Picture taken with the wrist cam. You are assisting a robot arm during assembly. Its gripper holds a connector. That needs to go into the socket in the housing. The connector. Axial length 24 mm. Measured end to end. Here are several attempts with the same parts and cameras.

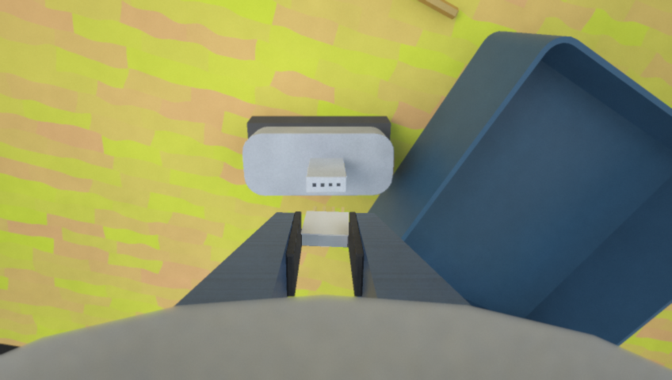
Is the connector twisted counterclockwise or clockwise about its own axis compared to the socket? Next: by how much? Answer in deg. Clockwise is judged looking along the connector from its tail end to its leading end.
Clockwise, 1°
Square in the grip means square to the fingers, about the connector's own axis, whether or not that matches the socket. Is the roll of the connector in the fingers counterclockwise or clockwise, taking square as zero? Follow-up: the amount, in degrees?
0°
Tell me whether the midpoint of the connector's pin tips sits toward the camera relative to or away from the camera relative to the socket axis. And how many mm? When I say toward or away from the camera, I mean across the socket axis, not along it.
Away, 1.7 mm
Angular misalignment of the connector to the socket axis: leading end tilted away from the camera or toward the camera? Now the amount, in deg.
Toward, 4°
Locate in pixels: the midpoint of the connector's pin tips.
[328, 207]
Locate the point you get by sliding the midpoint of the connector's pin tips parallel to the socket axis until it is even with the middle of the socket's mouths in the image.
[328, 188]

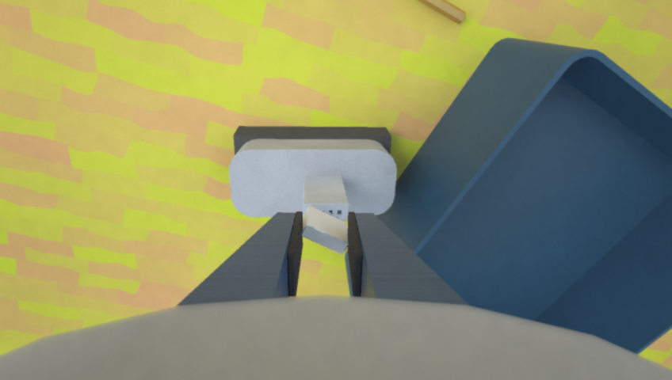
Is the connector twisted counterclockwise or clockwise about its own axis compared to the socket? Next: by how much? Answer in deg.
Clockwise, 26°
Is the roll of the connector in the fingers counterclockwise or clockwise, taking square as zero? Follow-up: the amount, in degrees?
Clockwise, 26°
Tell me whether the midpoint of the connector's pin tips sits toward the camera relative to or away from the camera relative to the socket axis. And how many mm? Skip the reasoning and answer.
Toward, 1.8 mm
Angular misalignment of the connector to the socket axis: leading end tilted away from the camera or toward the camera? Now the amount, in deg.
Away, 1°
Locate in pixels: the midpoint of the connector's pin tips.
[325, 211]
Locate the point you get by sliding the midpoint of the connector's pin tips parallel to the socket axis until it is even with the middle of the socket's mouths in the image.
[324, 208]

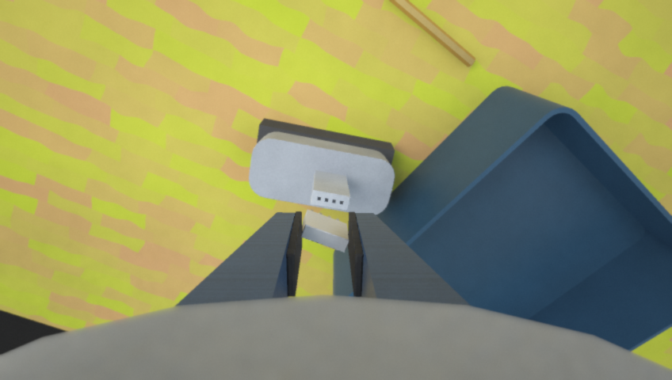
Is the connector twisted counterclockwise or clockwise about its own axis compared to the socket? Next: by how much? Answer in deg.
Clockwise, 11°
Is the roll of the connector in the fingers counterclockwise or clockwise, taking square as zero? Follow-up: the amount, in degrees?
Clockwise, 21°
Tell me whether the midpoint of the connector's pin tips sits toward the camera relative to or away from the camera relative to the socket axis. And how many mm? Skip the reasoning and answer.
Toward, 4.5 mm
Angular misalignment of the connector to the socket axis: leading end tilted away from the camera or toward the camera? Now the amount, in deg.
Away, 4°
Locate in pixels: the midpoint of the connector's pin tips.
[324, 215]
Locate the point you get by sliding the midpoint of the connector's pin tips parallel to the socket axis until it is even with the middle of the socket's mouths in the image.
[324, 191]

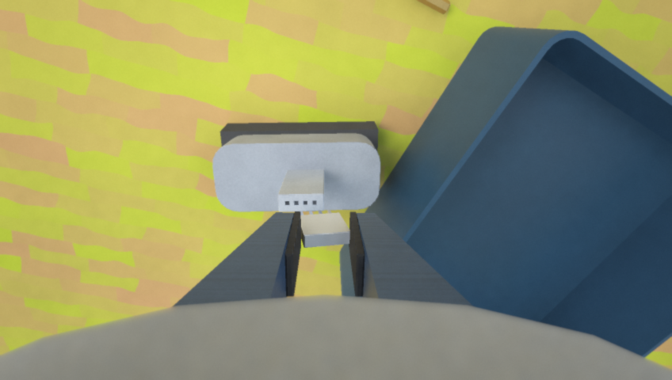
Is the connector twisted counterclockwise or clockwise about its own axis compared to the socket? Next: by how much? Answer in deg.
Clockwise, 2°
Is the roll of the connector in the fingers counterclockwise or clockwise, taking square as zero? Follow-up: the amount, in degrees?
0°
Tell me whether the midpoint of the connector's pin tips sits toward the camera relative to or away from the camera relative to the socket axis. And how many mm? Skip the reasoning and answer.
Away, 1.2 mm
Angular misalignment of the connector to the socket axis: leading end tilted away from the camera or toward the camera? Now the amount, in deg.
Away, 2°
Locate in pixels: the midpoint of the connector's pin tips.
[314, 211]
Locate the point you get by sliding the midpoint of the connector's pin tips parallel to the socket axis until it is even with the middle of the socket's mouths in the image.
[315, 207]

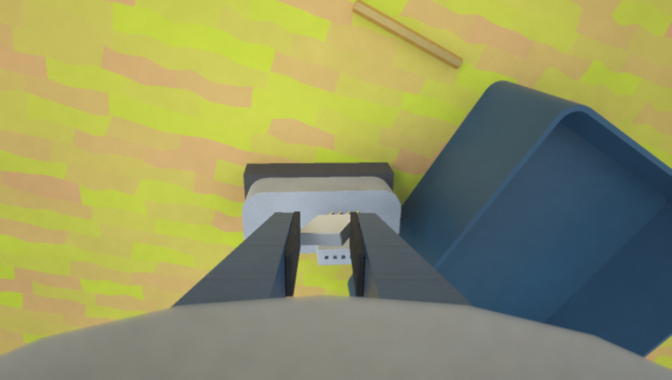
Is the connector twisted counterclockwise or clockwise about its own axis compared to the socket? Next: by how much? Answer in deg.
Counterclockwise, 11°
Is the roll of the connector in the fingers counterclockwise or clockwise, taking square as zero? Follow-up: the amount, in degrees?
Counterclockwise, 11°
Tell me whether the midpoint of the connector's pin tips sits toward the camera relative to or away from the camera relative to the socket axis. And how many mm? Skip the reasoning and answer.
Toward, 21.6 mm
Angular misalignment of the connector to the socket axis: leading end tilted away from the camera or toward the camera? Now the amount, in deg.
Away, 8°
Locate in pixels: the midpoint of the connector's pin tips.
[345, 212]
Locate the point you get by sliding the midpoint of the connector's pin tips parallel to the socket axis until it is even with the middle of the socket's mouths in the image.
[343, 206]

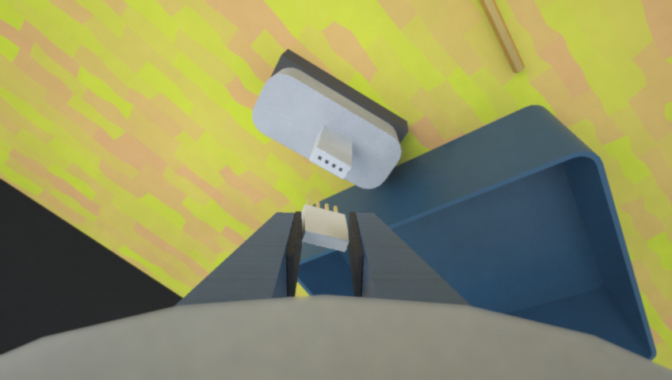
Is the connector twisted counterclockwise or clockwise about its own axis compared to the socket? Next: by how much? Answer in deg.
Counterclockwise, 11°
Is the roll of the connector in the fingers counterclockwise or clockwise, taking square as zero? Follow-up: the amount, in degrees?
Clockwise, 18°
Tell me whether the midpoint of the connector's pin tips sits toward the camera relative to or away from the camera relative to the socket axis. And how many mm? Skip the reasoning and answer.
Away, 5.4 mm
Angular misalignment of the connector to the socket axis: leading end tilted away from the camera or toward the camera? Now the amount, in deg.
Toward, 1°
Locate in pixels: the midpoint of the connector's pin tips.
[322, 203]
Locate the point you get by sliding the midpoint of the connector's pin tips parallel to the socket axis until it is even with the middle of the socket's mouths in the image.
[327, 174]

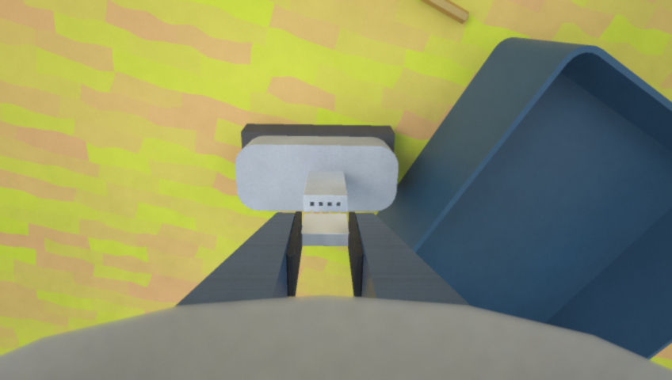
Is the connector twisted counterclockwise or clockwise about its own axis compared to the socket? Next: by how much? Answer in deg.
0°
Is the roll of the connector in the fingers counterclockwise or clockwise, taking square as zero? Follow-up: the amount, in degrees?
0°
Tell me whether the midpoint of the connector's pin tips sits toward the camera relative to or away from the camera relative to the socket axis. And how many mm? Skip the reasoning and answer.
0.0 mm
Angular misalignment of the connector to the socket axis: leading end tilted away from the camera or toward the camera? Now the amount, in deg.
0°
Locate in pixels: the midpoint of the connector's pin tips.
[325, 211]
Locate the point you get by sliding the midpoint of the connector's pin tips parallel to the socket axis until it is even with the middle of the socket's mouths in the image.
[325, 204]

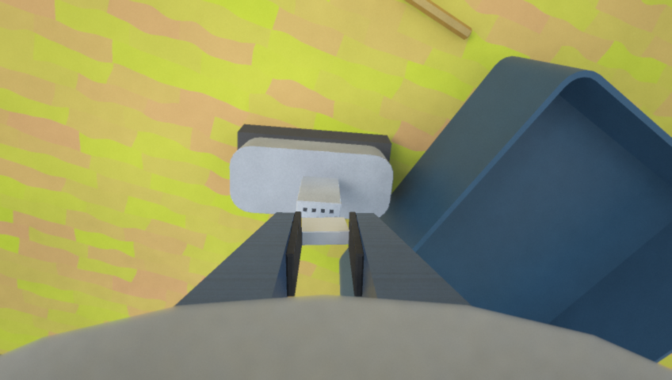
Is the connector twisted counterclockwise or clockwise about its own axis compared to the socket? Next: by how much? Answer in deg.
Counterclockwise, 4°
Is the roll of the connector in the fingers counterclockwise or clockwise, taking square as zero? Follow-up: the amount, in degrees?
0°
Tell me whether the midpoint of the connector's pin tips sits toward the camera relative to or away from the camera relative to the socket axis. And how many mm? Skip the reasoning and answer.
Away, 0.1 mm
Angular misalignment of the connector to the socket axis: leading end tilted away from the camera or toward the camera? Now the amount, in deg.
Away, 7°
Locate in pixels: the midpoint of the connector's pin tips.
[322, 217]
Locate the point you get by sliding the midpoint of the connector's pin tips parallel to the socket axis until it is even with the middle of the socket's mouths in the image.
[322, 211]
